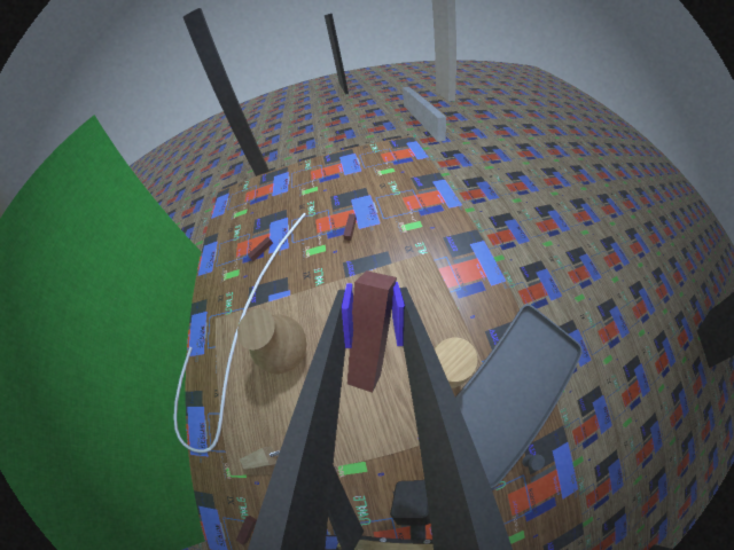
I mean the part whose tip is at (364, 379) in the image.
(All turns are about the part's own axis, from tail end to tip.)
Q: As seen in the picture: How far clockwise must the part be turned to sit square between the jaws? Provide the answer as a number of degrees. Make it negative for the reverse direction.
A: -20
